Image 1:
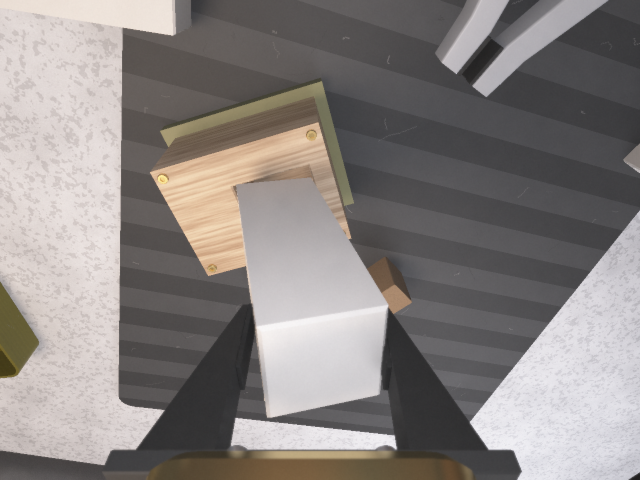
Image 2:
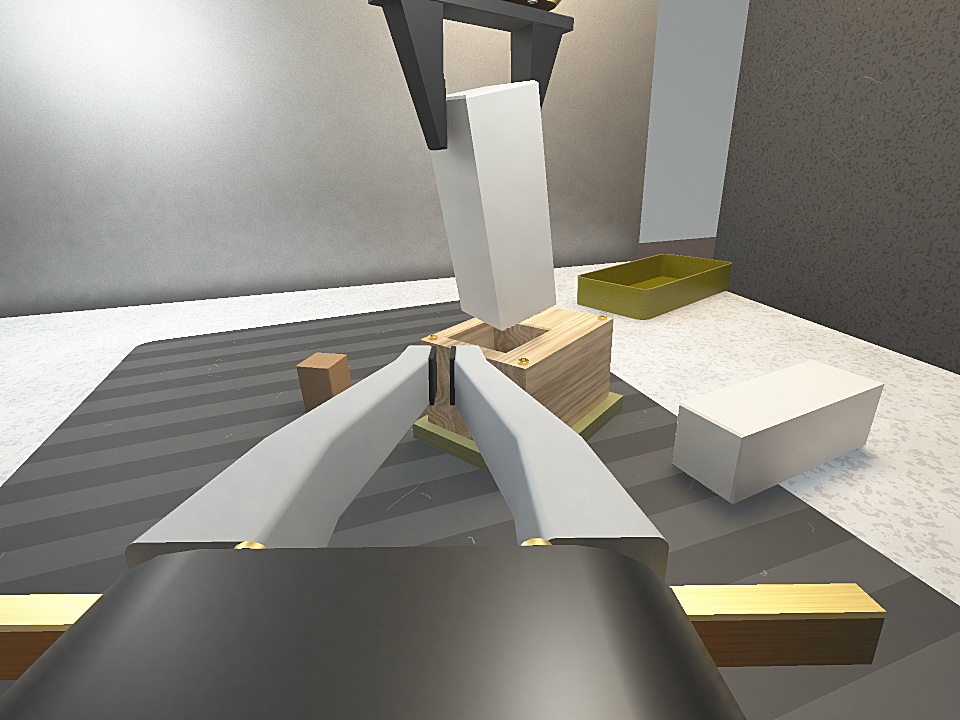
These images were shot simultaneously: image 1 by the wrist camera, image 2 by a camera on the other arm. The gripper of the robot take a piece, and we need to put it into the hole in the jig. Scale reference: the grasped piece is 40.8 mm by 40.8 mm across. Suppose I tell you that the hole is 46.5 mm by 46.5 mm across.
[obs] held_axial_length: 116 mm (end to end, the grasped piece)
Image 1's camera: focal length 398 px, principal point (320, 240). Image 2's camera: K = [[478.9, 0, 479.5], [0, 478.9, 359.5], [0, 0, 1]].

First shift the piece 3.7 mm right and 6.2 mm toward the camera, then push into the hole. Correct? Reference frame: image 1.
Not yet. That move goes the wrong way. Swing the piece's rear end 10° left and 5° away from the camera, pivoting on its tip. Roll it 16° counterclockwise, as seen from its rear end. Move the piece 3.7 mm right and 6.2 mm away from the camera. Then guide it straight in.
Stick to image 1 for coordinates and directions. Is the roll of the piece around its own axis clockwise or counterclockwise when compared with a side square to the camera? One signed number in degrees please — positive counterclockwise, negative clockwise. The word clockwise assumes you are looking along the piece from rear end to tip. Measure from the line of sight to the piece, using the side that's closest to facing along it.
-12
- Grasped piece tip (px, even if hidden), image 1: (276, 213)
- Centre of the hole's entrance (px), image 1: (282, 209)
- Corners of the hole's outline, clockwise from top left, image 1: (232, 187), (308, 165), (329, 230), (260, 249)
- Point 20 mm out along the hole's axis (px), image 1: (281, 226)
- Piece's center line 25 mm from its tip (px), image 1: (282, 234)
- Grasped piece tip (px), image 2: (508, 309)
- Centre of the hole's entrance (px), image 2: (498, 333)
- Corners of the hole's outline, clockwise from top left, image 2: (445, 336), (493, 317), (550, 329), (505, 352)
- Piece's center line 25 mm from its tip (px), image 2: (502, 270)
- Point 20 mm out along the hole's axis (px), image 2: (497, 301)
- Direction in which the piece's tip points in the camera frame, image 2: [0.16, 0.84, 0.52]
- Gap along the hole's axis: 16.2 mm
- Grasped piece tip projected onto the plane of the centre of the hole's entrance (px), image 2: (508, 334)
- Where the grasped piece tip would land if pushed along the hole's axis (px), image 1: (277, 200)
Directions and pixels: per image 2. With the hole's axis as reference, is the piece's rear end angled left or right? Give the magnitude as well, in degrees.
Left, 6°
